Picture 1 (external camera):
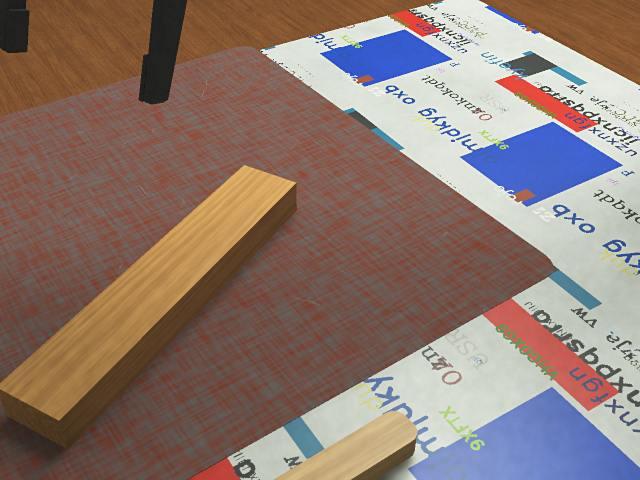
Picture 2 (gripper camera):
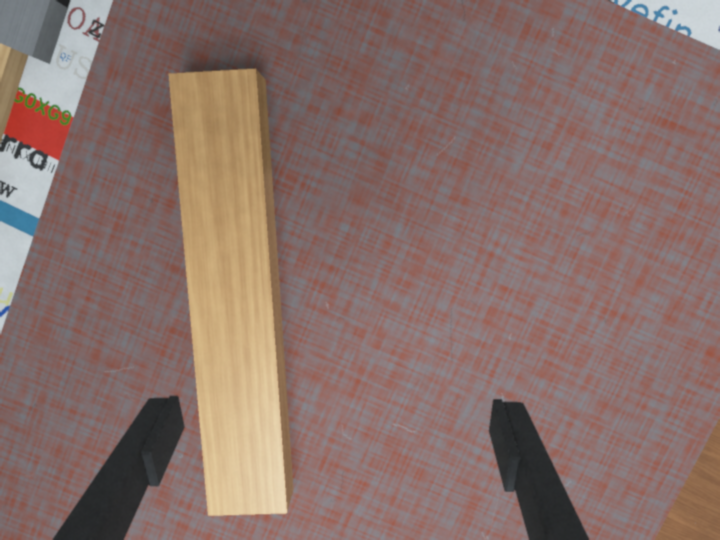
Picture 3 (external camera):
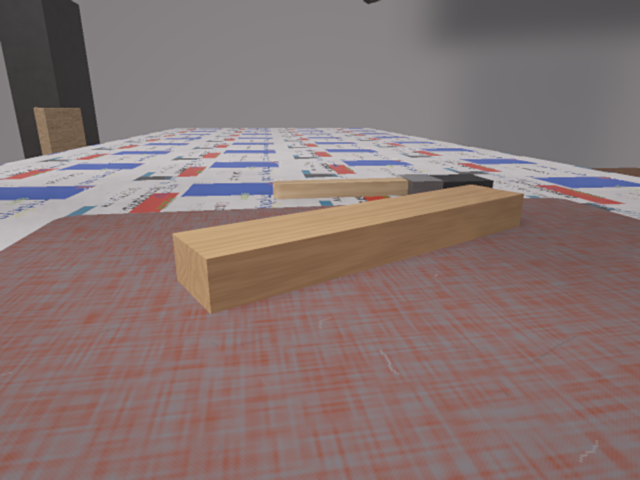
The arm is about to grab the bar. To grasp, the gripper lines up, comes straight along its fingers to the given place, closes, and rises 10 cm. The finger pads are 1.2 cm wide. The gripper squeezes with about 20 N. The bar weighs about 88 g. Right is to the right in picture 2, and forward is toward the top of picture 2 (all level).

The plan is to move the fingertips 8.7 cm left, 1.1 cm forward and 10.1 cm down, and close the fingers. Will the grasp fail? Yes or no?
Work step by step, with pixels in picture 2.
Open fingertips: (71, 301) and (252, 303)
Their height above the table: 0.9 cm
Way in: a finger hits the bar at (251, 329).
Answer: Yes
